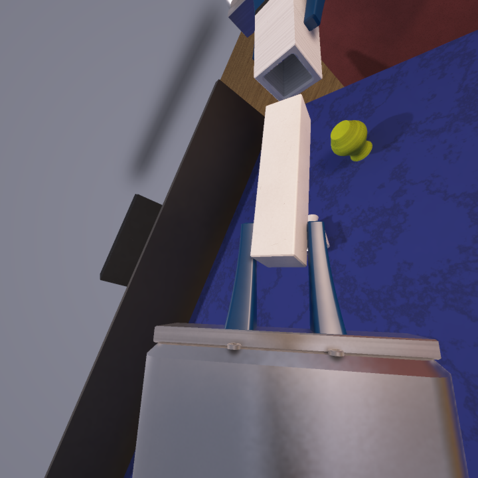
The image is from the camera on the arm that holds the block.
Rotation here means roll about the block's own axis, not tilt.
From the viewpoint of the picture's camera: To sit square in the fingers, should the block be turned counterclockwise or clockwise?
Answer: Clockwise
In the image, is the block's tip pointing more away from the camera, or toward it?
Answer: Away
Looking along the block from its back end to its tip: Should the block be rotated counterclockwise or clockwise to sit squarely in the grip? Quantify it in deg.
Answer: Clockwise, 20°
